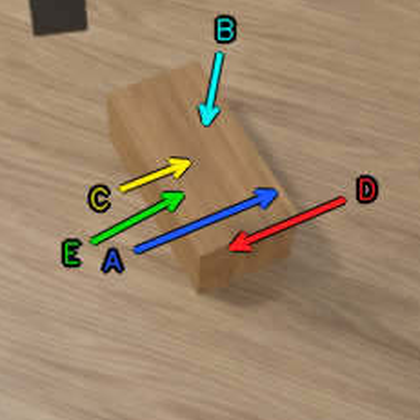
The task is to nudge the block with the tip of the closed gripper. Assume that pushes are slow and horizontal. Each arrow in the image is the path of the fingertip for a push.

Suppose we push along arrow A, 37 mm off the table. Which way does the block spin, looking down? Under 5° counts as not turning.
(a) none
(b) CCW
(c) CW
b
